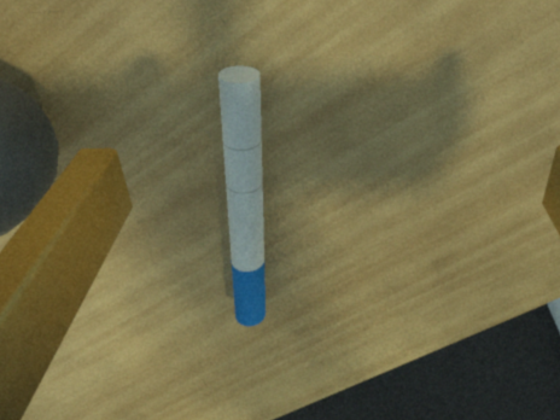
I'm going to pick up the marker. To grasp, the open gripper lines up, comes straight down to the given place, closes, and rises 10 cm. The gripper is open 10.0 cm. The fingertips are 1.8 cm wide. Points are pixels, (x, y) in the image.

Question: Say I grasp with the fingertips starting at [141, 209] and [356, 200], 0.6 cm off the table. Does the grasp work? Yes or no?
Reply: Yes
